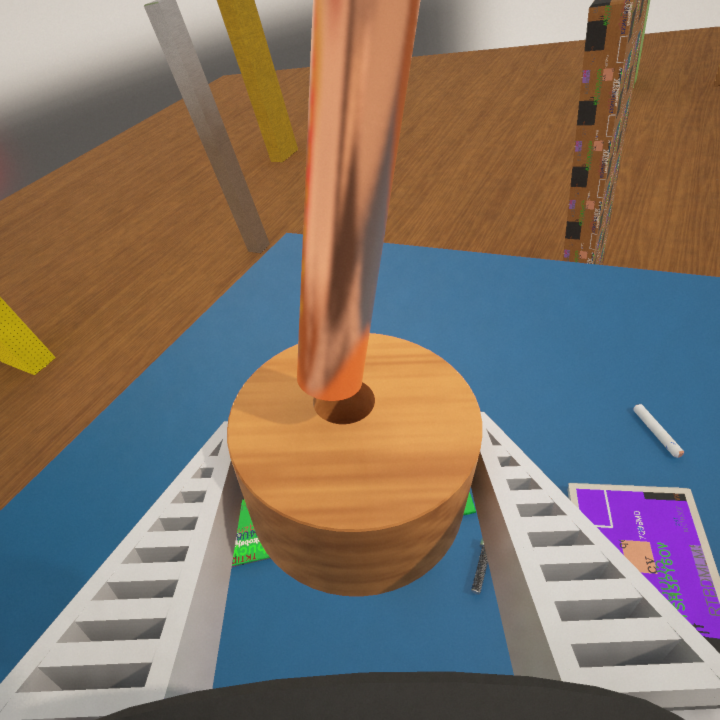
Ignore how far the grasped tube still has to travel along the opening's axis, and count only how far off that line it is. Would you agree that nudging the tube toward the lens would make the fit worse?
Yes
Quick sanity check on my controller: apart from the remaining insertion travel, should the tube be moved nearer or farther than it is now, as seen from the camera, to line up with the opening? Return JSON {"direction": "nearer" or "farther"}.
{"direction": "farther"}
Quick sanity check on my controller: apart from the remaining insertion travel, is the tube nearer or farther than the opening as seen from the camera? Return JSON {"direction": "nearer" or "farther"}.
{"direction": "nearer"}
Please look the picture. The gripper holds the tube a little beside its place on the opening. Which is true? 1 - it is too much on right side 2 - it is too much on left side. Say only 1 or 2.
2
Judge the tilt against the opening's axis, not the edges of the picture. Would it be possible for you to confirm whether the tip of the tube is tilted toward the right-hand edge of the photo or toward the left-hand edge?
It is tilted toward the left-hand edge.
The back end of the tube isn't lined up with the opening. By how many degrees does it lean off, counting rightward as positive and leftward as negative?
+8°
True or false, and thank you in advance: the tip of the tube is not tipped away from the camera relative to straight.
True
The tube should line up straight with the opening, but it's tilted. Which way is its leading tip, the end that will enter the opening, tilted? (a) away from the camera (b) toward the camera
b
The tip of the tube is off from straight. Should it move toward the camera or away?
away
